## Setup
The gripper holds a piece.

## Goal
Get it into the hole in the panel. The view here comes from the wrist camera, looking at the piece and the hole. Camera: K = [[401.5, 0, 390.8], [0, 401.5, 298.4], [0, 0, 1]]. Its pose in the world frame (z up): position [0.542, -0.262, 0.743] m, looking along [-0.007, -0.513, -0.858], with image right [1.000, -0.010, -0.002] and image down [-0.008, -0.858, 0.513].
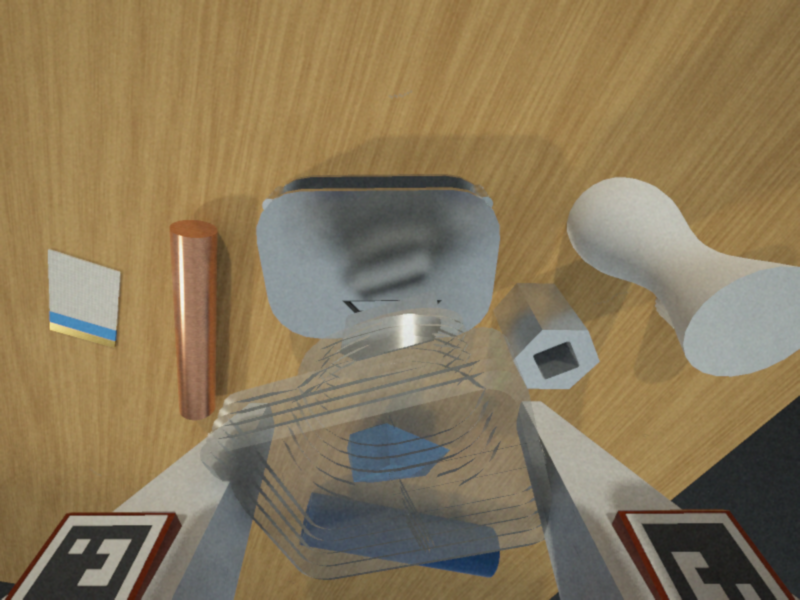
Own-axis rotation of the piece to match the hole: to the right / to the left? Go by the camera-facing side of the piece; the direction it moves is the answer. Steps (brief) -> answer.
Across its tip, its midline runs from (353, 319) to (432, 296)
Matched to the hole, that would run from (350, 308) to (434, 308)
So it's rolled about 18° to the left
Final answer: right
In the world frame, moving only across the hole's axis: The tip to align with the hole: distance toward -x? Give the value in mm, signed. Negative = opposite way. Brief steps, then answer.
Move to the right ≈ 0.0 mm, along [1.00, -0.01, 0.00]
Move away from the viewer ≈ 4.7 mm, along [-0.01, -1.00, 0.00]
x: 0.0 × 1.0 + 4.7 × -0.01 = 0.0 mm
Final answer: 0.0
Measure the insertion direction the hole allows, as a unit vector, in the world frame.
[0.00, 0.00, -1.00]
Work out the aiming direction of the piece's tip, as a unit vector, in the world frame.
[0.00, 0.00, -1.00]
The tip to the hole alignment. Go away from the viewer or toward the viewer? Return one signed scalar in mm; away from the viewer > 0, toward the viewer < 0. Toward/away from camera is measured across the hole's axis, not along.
4.7
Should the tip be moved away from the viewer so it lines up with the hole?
yes
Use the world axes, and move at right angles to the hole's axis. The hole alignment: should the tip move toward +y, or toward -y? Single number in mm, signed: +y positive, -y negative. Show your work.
Move to the right ≈ 0.0 mm, along [1.00, -0.01, 0.00]
Move away from the viewer ≈ 4.7 mm, along [-0.01, -1.00, 0.00]
y: 0.0 × -0.01 + 4.7 × -1.0 = -4.7 mm
Final answer: -4.7
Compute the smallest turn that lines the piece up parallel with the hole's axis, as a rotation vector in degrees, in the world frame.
[0, 0, 0]
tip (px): (392, 308)
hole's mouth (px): (392, 308)
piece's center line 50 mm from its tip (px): (392, 425)
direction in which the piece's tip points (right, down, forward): [0.00, -0.51, 0.86]
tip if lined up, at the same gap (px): (392, 320)
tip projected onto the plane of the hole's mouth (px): (392, 297)
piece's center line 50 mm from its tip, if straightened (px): (392, 425)
